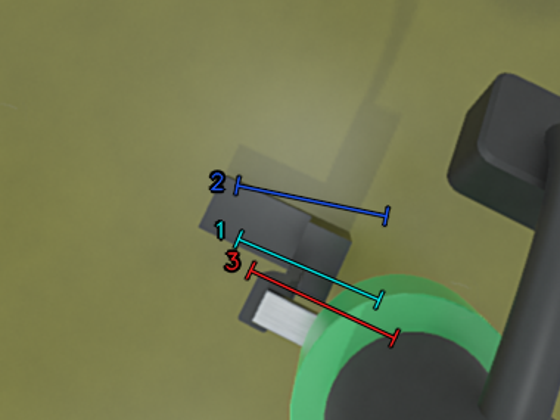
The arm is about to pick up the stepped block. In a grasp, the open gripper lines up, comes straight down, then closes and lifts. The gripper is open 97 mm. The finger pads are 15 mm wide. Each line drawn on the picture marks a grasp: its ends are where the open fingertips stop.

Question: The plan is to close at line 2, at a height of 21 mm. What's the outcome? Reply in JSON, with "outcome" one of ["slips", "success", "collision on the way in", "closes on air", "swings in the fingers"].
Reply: {"outcome": "closes on air"}
